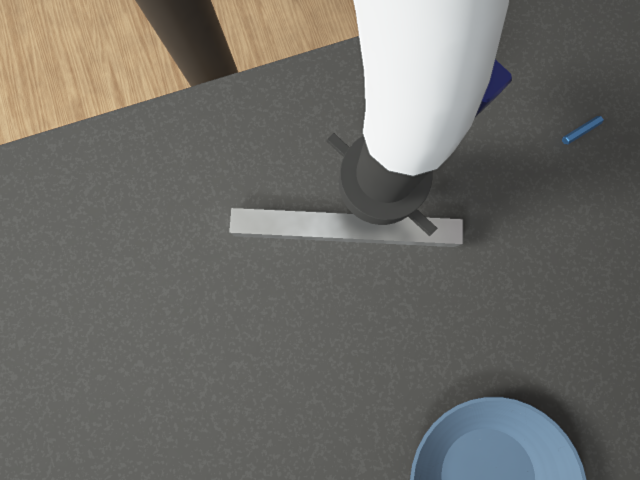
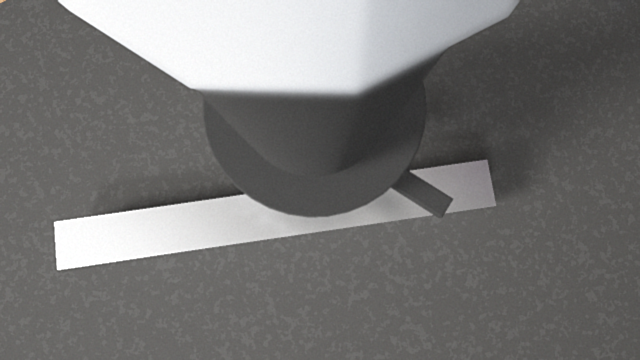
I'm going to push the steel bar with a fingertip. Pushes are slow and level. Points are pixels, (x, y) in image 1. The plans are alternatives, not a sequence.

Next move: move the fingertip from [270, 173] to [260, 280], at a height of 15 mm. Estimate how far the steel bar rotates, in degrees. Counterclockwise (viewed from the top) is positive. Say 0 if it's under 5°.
29

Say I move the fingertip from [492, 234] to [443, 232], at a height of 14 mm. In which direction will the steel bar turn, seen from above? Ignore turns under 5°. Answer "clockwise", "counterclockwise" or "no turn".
no turn

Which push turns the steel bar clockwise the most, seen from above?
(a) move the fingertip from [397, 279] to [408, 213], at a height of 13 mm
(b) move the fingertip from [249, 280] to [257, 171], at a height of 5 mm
(b)

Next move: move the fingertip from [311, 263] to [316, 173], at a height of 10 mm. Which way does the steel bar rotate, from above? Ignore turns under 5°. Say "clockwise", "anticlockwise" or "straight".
clockwise

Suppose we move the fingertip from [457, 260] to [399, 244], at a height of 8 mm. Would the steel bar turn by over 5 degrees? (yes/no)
no

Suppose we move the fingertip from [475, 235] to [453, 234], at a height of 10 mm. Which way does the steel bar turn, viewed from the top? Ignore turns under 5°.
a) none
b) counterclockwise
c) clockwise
a
